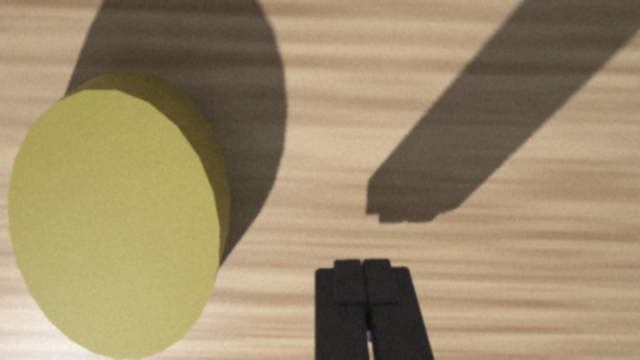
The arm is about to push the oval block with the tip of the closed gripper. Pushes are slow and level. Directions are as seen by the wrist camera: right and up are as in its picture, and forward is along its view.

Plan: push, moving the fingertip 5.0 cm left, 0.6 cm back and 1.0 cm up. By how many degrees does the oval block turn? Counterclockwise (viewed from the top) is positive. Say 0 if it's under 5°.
0
